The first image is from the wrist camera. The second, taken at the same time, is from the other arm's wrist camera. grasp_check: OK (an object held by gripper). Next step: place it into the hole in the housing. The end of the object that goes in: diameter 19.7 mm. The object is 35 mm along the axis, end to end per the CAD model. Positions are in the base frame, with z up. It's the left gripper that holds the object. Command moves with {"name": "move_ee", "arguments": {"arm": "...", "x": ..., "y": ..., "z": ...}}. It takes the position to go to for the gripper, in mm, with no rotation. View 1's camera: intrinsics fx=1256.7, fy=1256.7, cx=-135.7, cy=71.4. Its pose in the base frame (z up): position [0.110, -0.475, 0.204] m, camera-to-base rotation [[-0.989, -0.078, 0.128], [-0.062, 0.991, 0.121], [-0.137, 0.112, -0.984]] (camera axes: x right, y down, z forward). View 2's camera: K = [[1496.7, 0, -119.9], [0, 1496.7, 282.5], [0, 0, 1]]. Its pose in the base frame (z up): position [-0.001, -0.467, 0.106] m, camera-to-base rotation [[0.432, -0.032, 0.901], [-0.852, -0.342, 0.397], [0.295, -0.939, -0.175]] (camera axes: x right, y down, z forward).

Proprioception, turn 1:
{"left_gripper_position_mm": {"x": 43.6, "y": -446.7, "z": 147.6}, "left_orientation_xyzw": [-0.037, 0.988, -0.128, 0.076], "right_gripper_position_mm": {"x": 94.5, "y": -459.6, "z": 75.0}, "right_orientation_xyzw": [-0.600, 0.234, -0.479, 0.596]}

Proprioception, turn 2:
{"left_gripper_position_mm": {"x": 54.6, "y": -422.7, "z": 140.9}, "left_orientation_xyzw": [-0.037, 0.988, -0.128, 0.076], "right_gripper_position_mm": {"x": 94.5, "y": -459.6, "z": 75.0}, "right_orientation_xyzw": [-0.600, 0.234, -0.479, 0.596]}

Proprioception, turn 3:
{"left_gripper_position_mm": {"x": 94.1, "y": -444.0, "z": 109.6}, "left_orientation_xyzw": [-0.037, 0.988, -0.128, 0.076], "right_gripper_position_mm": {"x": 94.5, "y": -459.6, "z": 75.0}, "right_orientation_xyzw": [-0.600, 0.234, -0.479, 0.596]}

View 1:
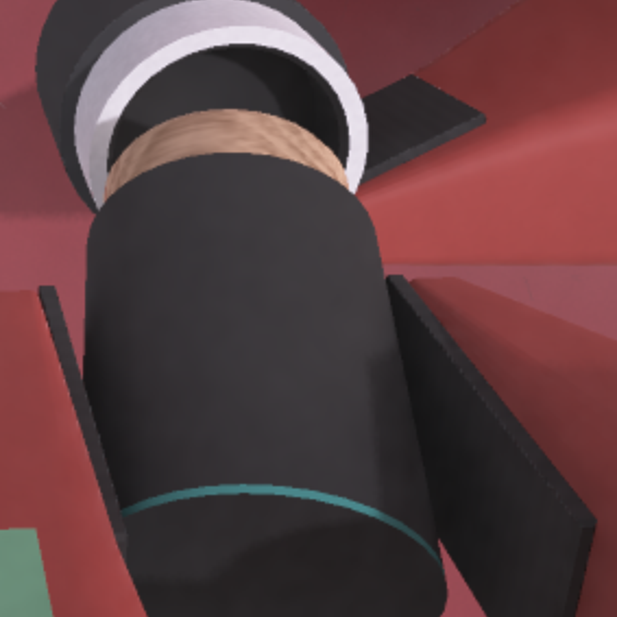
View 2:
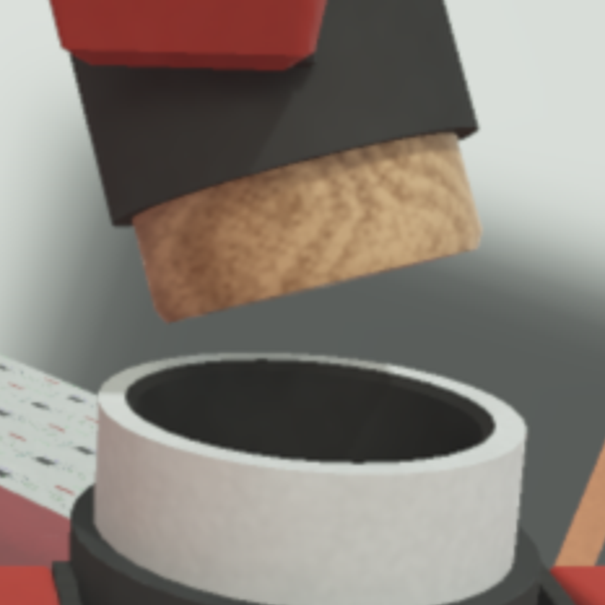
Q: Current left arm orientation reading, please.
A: [-0.037, 0.988, -0.128, 0.076]

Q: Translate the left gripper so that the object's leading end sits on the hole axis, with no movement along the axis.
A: {"name": "move_ee", "arguments": {"arm": "left", "x": 91.8, "y": -444.1, "z": 109.3}}
